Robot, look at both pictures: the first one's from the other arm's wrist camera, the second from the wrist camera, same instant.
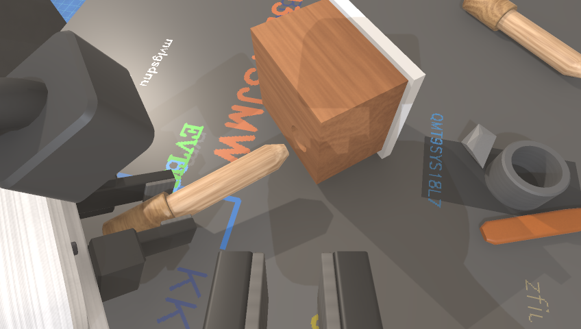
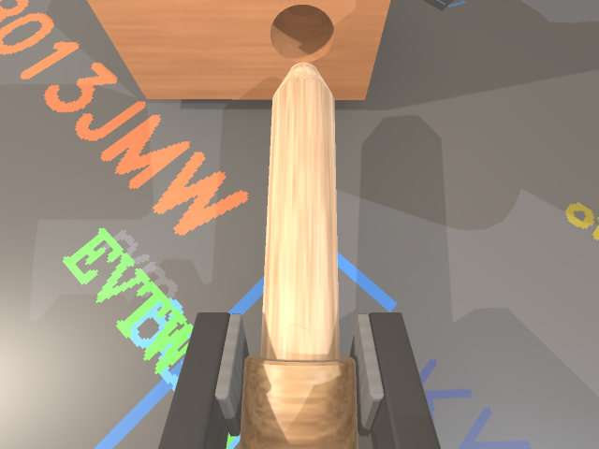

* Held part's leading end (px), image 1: [286, 149]
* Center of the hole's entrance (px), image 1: [298, 138]
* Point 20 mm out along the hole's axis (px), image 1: [265, 155]
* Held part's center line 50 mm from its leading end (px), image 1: [201, 194]
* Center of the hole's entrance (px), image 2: [302, 36]
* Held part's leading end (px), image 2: [303, 72]
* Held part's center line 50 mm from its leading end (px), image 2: [301, 274]
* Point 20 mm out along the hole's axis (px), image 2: [302, 100]
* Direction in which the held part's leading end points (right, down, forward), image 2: [0.01, -0.95, 0.30]
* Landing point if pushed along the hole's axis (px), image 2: [303, 48]
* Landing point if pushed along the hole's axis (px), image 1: [299, 142]
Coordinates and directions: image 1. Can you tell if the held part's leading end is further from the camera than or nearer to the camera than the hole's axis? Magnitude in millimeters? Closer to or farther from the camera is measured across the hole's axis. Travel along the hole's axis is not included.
Further, 2.9 mm
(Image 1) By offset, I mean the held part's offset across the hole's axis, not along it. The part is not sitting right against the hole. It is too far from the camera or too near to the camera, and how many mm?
Too far from the camera, by 2.9 mm.
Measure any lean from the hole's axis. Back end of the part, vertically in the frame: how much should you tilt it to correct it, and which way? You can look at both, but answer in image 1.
1.6°, up
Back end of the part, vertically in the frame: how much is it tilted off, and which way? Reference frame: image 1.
1.6°, down
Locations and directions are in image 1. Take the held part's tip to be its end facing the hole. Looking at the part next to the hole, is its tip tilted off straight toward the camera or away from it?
Its tip is tilted off toward the camera.
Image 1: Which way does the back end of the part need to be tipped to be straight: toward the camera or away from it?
The back end needs to be tipped toward the camera.
